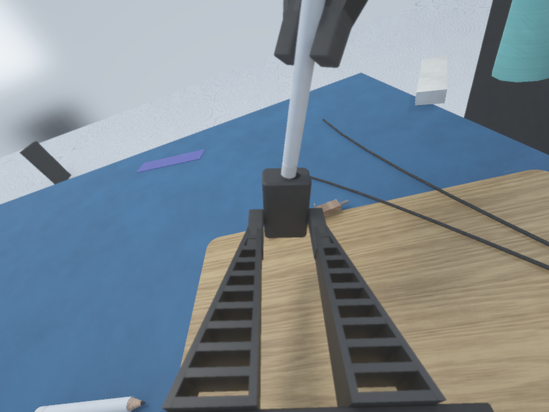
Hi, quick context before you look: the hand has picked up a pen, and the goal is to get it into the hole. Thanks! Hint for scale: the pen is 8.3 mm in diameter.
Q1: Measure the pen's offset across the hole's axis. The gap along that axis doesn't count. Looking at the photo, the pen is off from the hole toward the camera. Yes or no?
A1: Yes
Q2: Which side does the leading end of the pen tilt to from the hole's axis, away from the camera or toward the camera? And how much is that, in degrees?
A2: Away, 3 degrees
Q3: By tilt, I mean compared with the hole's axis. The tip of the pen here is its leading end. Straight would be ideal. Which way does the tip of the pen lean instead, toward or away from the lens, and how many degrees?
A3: Away from the lens, 3°
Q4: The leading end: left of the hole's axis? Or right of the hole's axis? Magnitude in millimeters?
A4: Left, 3 mm
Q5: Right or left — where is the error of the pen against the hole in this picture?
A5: Left
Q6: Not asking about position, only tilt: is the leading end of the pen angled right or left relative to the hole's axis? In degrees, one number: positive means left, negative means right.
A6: 6
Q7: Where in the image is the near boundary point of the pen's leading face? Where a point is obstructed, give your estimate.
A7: (288, 178)
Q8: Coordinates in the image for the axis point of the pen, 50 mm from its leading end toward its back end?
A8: (302, 79)
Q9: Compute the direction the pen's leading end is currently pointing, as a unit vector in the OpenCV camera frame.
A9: [-0.08, 0.75, 0.66]
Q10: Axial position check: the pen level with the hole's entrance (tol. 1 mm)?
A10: Yes
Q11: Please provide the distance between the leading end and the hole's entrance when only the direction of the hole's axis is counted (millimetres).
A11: 1 mm
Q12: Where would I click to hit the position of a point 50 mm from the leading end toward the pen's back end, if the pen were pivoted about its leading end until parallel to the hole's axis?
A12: (290, 77)
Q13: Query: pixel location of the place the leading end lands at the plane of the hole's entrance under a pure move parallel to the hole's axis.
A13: (288, 176)
